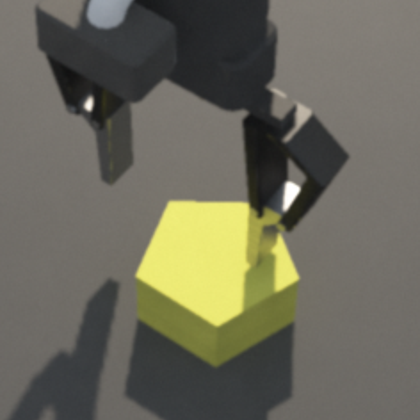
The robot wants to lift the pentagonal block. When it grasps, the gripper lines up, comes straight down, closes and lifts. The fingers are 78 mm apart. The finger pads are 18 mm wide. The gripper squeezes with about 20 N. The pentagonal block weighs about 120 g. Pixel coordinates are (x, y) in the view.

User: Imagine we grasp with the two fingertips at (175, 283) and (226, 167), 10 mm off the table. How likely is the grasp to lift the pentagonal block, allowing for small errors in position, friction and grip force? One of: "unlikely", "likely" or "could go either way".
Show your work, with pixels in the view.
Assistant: Way in: a finger hits the pentagonal block at (193, 259).
Answer: unlikely
